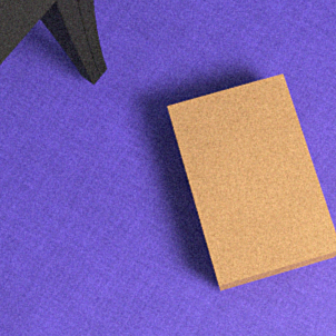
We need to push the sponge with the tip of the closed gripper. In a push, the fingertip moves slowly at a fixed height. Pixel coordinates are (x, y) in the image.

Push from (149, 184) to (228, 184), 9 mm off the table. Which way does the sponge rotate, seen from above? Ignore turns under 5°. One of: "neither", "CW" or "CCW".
neither
